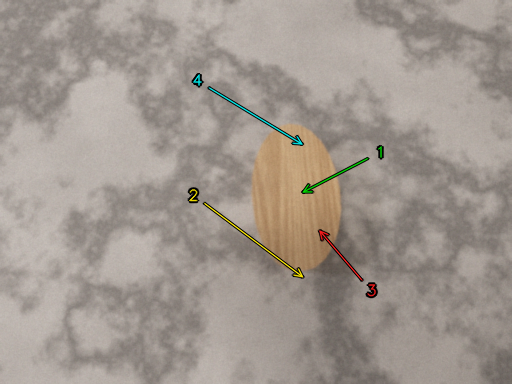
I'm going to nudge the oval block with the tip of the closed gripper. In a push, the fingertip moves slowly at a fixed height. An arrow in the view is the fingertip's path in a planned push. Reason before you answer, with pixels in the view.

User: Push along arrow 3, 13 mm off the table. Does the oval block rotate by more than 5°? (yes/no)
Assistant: Center of mass: [293, 197]
Path: [361, 280] to [320, 231]
Looking along the push, its line passes 1 mm left of the center of mass.
That leaves almost no lever to turn it.
Answer: no
